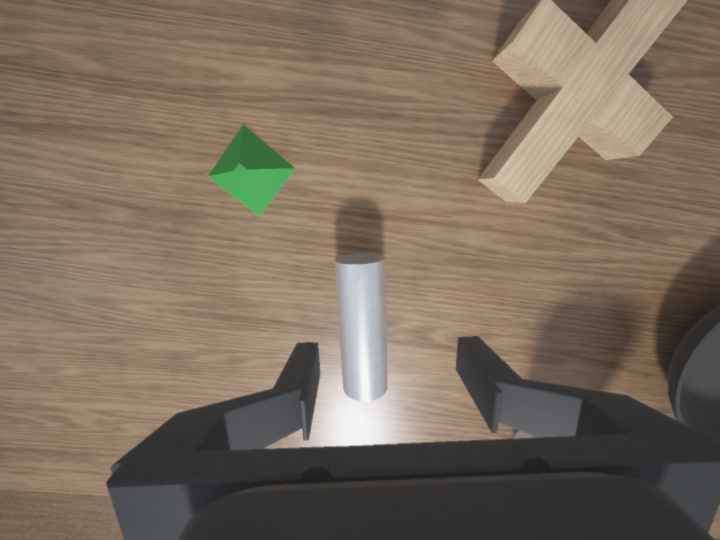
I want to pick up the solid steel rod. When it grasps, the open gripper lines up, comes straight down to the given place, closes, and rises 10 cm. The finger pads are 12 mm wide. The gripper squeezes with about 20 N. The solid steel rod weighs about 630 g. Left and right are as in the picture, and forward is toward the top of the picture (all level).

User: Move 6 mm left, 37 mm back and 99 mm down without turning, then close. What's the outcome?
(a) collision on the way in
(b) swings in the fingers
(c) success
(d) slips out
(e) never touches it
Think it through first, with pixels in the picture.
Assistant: Open fingertips: (328, 327) and (395, 325)
Their height above the table: 16 mm
Way in: clear.
The fingers overlap it by 17 mm from their tips.
Width at the pads: 32 mm
Once gripped, the pads press on it head-on.
Weight: about 630 g
Center of mass: (362, 326), 0 mm horizontally from the middle of where it's gripped
The pads can hold that.
Answer: c
